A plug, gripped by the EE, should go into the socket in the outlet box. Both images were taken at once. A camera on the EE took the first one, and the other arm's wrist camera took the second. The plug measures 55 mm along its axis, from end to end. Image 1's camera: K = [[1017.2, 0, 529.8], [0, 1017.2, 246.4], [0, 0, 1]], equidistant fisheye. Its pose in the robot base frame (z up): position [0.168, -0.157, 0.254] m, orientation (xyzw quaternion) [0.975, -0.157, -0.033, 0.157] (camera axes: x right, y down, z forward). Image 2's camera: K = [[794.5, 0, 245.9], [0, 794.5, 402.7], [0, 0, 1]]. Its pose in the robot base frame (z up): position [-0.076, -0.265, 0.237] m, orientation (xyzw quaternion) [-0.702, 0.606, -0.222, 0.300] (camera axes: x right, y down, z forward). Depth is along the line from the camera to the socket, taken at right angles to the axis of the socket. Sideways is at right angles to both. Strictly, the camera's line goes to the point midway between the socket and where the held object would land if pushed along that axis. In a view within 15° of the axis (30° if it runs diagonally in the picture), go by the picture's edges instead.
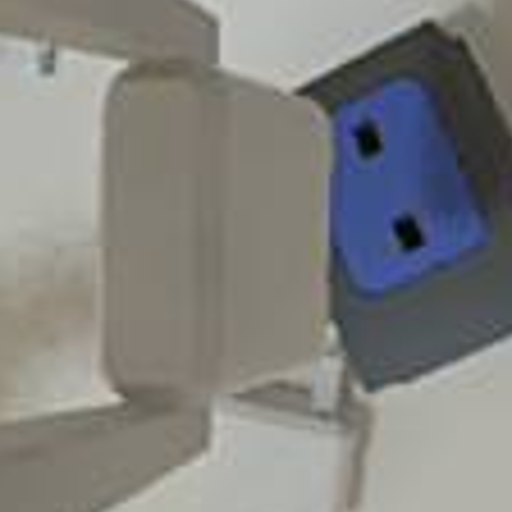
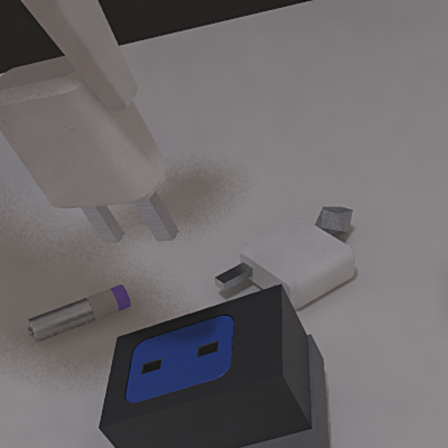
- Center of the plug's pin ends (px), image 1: (322, 236)
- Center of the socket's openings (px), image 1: (387, 185)
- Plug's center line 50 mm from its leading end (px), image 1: (168, 232)
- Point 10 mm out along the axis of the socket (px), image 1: (372, 182)
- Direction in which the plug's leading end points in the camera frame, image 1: [0.17, 0.00, 0.99]
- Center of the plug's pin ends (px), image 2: (141, 238)
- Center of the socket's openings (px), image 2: (179, 357)
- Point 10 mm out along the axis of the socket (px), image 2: (165, 337)
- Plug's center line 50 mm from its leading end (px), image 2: (49, 90)
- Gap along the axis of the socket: 48.9 mm
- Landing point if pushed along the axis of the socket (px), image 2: (209, 349)
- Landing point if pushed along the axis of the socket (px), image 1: (407, 237)
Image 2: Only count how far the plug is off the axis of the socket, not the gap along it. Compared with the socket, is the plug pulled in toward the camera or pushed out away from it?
Pulled in
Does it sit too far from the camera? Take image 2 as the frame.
No.
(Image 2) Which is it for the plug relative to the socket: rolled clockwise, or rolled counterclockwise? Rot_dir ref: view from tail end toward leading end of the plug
Clockwise
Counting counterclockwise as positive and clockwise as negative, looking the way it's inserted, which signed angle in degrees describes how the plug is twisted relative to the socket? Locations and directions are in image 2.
-26°
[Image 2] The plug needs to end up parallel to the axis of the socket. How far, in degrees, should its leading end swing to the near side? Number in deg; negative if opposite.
0
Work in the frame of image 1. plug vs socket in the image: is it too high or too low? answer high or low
low
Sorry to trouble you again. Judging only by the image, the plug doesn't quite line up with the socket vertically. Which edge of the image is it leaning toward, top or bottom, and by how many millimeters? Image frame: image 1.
Bottom, 10.5 mm
